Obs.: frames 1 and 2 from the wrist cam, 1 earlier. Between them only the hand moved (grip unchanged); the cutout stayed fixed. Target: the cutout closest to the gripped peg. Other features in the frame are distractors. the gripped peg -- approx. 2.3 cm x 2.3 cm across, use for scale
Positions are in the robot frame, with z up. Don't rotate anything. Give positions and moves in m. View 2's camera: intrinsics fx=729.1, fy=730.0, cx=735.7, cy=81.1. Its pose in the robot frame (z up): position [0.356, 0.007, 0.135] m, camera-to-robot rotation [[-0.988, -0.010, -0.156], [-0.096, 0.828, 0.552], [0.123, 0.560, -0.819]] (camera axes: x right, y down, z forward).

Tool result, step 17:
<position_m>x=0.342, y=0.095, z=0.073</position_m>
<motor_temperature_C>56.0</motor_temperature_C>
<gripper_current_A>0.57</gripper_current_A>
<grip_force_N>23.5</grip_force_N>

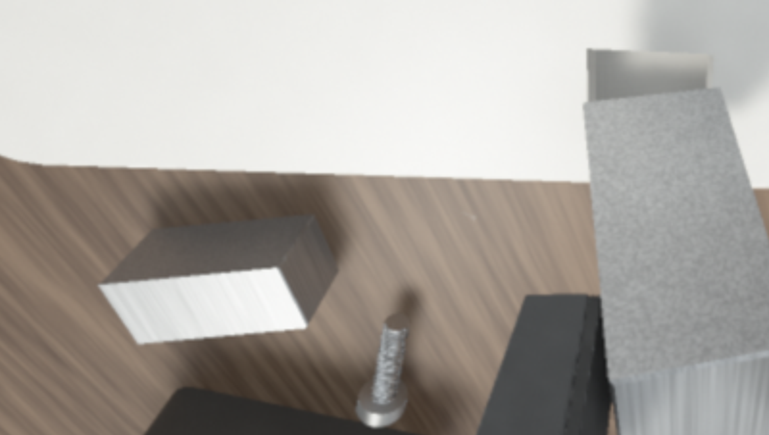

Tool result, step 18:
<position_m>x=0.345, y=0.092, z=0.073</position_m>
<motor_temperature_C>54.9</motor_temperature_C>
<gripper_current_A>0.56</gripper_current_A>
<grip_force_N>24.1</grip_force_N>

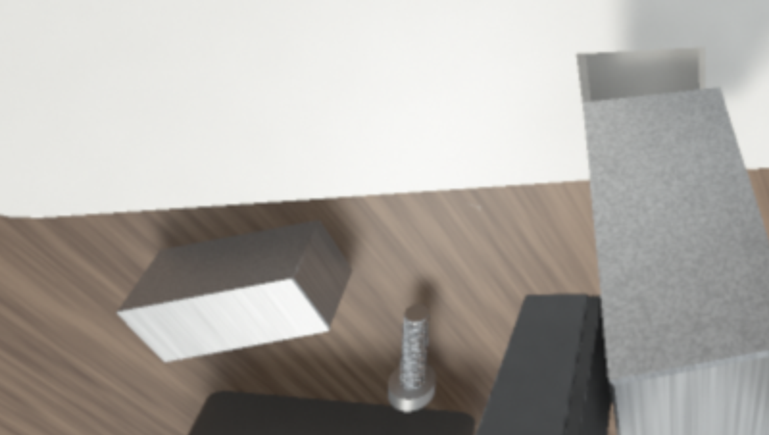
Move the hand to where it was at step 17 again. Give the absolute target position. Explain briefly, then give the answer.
Now at x=0.345, y=0.092, z=0.073
Move by x=-0.003, y=0.003, z=0.000
x: 0.345 - 0.003 = 0.342
y: 0.092 + 0.003 = 0.095
z: 0.073 + 0.000 = 0.073
Final answer: x=0.342, y=0.095, z=0.073

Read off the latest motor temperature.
54.9 C
